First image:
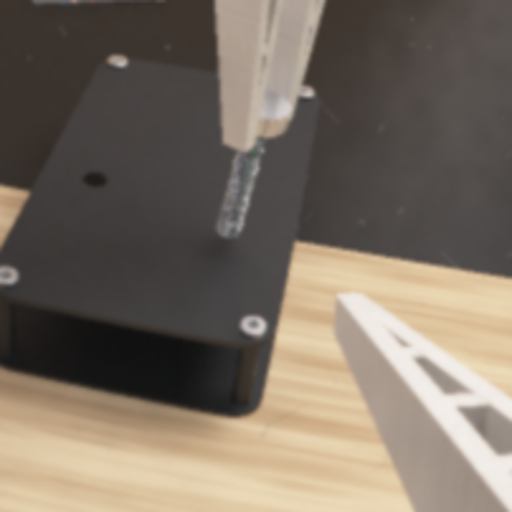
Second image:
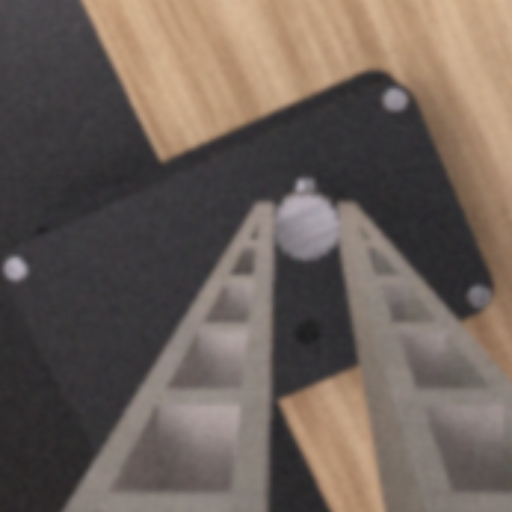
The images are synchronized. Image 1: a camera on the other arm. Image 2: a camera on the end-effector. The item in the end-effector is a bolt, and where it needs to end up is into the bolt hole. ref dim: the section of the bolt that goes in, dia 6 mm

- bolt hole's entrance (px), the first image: (95, 179)
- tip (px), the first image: (227, 231)
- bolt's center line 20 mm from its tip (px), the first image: (244, 169)
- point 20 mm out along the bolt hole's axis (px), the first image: (98, 118)
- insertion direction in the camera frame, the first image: [-0.03, 0.86, 0.52]
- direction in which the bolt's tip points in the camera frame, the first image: [-0.15, 0.84, 0.52]
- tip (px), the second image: (306, 188)
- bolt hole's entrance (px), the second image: (307, 332)
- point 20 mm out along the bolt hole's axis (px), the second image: (312, 371)
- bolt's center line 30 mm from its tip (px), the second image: (306, 216)
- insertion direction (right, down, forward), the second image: [-0.03, -0.14, 0.99]
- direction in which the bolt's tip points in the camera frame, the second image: [0.04, -0.05, 1.00]
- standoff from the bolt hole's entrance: 3.7 mm
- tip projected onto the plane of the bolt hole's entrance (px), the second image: (305, 184)
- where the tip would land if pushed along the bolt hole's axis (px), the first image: (226, 242)
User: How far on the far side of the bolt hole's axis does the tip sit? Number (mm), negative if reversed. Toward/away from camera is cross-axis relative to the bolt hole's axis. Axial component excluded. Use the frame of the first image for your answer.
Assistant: -23.3
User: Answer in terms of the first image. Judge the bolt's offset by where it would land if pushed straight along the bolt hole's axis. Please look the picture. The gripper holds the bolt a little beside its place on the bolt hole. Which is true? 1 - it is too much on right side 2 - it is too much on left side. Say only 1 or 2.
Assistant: 1
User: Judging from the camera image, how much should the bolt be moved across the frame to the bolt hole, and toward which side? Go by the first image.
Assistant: 36.4 mm toward the left
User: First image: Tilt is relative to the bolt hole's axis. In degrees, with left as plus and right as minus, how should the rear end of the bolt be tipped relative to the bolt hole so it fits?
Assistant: +6°
